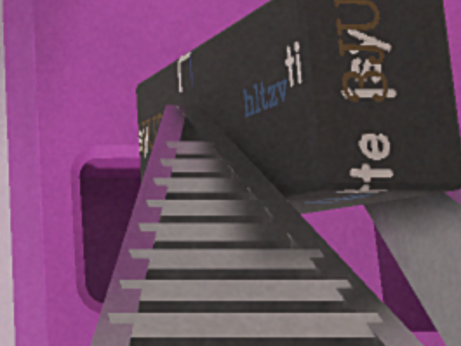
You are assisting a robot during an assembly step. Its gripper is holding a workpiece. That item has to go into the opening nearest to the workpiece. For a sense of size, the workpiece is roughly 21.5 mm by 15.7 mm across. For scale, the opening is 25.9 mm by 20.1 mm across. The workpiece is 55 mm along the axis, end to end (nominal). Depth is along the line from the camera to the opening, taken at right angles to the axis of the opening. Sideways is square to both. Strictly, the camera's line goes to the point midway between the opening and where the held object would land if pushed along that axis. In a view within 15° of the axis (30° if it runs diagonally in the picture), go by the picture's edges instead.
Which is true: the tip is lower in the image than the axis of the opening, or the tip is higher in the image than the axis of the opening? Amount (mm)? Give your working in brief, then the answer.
Tip at x=188, y=152, opening at x=140, y=228
Gap along the axis ≈ 29.8 mm
Pushed straight in, it lands at x=140, y=178
Its miss has a component of 46.3 px toward the top of the picture
Scale that way ≈ 5.75 px/mm
Offset = 46.3 / 5.75 = 8.1 mm
=> higher, 8.1 mm
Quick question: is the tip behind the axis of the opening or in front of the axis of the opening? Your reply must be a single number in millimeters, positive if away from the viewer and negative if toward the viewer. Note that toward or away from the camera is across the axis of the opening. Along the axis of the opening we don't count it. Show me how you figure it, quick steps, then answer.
Tip at x=188, y=152, opening at x=140, y=228
Gap along the axis ≈ 29.8 mm
Pushed straight in, it lands at x=140, y=178
Its miss has a component of 20.9 px away from the viewer
Scale that way ≈ 5.46 px/mm
Offset = 20.9 / 5.46 = 3.8 mm
=> 3.8
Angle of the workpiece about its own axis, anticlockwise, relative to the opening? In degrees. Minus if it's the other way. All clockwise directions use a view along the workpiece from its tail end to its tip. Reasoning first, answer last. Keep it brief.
Across its tip, its midline runs from x=184, y=87 to x=193, y=219
Matched to the opening, that would run from x=184, y=87 to x=193, y=219
So it's rolled about 0°
=> 0
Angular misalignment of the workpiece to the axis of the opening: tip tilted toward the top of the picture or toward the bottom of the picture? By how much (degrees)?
up, 3°
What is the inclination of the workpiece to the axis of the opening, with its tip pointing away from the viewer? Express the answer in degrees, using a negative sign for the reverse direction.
-2
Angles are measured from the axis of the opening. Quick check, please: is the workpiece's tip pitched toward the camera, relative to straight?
Yes
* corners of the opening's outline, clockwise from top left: x=80, y=156, x=191, y=155, x=203, y=303, x=88, y=303
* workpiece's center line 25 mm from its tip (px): x=257, y=127
